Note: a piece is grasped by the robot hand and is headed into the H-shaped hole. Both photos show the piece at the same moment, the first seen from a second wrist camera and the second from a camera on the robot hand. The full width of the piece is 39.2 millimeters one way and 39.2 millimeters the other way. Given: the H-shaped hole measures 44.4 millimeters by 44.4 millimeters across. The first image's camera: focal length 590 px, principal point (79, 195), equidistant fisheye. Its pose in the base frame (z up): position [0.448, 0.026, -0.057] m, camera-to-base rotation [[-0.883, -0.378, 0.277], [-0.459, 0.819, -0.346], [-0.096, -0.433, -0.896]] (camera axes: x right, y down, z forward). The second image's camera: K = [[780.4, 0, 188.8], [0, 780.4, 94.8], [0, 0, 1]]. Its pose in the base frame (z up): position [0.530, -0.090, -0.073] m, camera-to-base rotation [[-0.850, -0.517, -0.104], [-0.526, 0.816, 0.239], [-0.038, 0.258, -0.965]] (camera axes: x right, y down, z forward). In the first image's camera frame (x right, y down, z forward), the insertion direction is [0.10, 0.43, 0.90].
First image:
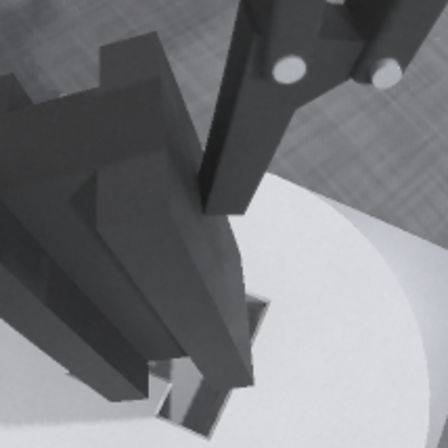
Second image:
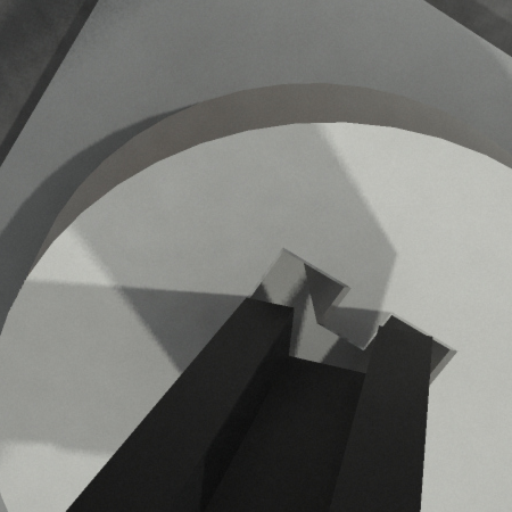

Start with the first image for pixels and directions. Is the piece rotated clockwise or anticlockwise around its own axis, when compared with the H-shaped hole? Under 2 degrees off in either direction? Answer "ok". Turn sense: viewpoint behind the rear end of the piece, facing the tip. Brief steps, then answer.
Across its tip, its midline runs from (111, 337) to (248, 317)
Matched to the H-shaped hole, that would run from (119, 307) to (242, 349)
So it's rolled about 28° anticlockwise
So: anticlockwise

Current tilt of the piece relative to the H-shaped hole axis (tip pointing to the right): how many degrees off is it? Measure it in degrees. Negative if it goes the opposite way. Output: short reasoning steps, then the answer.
Tip at (178, 328)
50 mm back along its center line: (118, 240)
If it were straight, that would be at (193, 272)
The difference has a component of 73.7 px to the left
At about 4.96 px/mm, that's 73.7 / 4.96 = 14.9 mm
Its rear end leans asin(14.9 / 50) = 17° that way, so its tip points to the right
So: +17

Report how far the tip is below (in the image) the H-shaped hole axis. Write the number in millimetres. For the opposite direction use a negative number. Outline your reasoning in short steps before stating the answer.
Tip at (178, 328), H-shaped hole at (170, 337)
Gap along the axis ≈ 10.4 mm
Pushed straight in, it lands at (176, 335)
Its miss has a component of 1.7 px toward the top of the picture
Scale that way ≈ 3.3 px/mm
Offset = 1.7 / 3.3 = 0.5 mm
So: -0.5

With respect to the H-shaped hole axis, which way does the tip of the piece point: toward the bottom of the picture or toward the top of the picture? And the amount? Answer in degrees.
10 degrees down
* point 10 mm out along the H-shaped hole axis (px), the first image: (172, 330)
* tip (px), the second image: (325, 405)
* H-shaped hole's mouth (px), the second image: (311, 377)
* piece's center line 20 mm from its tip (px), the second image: (309, 450)
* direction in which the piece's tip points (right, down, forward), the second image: [0.32, -0.05, 0.95]
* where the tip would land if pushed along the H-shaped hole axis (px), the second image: (319, 375)

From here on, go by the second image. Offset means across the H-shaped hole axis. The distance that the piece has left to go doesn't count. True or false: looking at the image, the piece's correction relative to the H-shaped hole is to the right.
False
